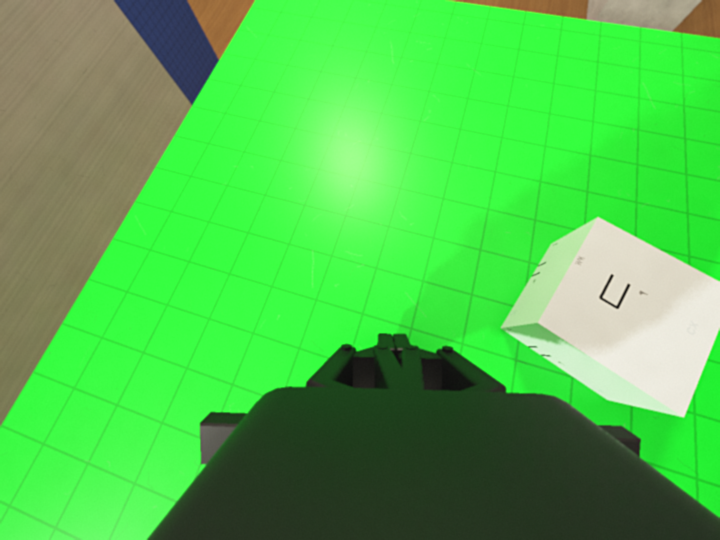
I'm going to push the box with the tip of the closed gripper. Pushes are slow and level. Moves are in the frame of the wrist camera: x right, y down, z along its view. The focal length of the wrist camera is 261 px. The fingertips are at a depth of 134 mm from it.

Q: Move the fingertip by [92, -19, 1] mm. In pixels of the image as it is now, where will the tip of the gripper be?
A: [569, 317]

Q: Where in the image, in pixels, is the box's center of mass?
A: [602, 311]

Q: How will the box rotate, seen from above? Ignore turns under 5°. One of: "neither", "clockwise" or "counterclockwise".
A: neither

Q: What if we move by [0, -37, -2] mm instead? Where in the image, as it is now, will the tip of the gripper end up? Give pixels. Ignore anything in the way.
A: [392, 283]

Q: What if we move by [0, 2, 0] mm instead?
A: [391, 358]

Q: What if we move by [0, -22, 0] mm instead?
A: [391, 311]

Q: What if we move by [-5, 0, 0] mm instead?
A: [382, 354]
